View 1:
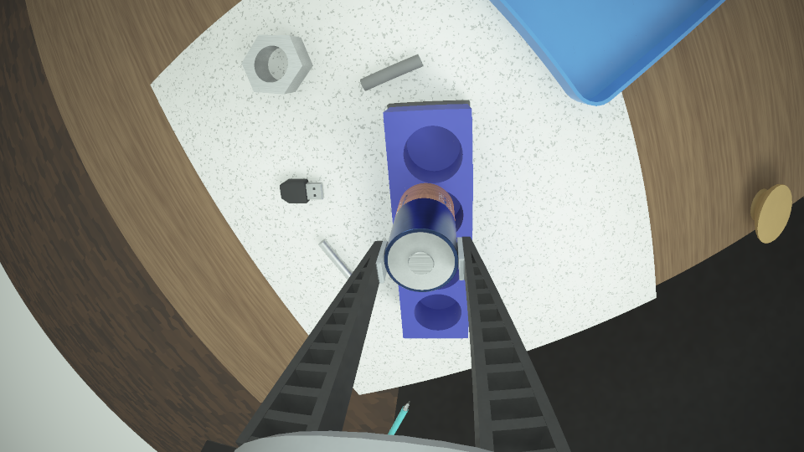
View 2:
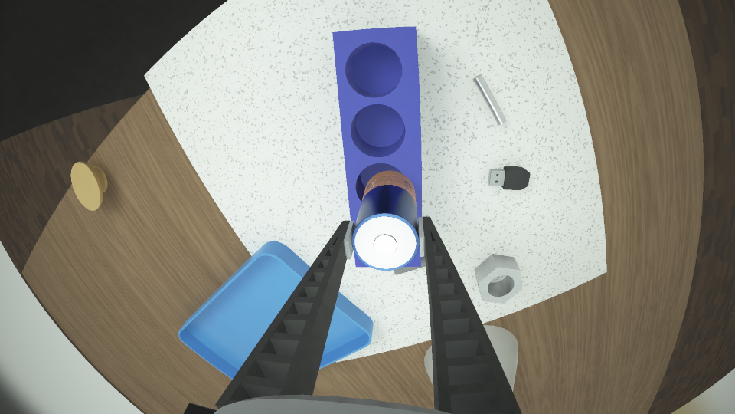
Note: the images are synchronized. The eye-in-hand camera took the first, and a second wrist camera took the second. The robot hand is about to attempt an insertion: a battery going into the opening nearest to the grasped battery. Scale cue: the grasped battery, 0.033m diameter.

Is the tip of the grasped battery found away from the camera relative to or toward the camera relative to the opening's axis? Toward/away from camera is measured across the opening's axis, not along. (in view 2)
away
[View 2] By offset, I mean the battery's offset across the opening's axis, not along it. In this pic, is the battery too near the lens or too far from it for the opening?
Too far
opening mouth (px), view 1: (435, 215)
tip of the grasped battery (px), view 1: (426, 209)
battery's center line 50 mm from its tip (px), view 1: (422, 250)
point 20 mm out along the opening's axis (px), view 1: (435, 230)
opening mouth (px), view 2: (381, 187)
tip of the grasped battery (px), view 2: (389, 194)
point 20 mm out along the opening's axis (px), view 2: (379, 200)
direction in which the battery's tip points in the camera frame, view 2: [0.11, -0.43, 0.90]
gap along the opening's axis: 0.2 mm
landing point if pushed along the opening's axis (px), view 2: (389, 194)
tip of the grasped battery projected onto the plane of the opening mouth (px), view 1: (426, 208)
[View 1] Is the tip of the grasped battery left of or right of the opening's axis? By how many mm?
left, 5.8 mm
